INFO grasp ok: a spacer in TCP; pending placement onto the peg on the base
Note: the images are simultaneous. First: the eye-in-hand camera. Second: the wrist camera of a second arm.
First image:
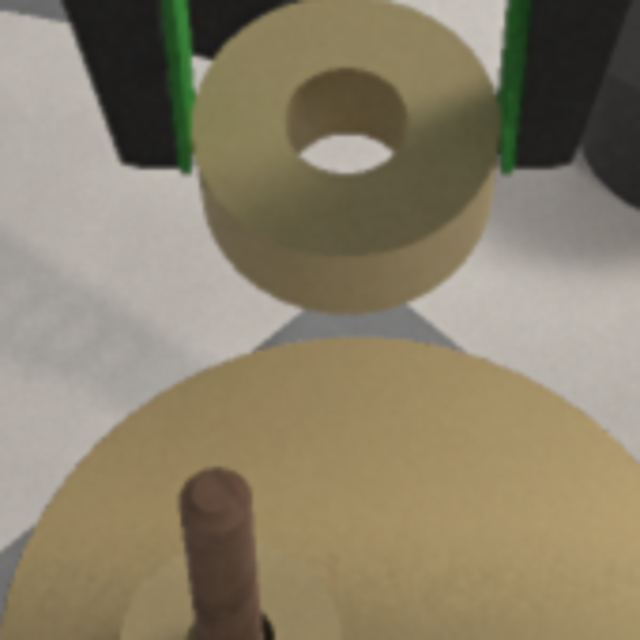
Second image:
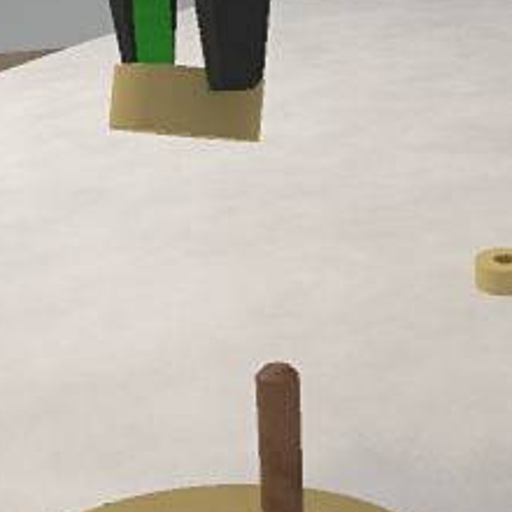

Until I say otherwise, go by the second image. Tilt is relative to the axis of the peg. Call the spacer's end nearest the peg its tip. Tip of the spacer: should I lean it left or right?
Right.
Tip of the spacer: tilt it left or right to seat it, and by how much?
Right by 9°
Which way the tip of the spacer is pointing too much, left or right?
It points too much to the left.
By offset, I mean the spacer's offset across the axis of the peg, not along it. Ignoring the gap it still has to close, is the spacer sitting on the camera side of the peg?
No
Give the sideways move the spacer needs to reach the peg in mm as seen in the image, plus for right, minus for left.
+10.8 mm
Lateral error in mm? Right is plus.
-10.8 mm
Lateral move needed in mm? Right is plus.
10.8 mm
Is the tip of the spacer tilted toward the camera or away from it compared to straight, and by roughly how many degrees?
Toward the camera, 4°
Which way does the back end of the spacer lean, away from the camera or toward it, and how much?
Away from the camera, 4 degrees.
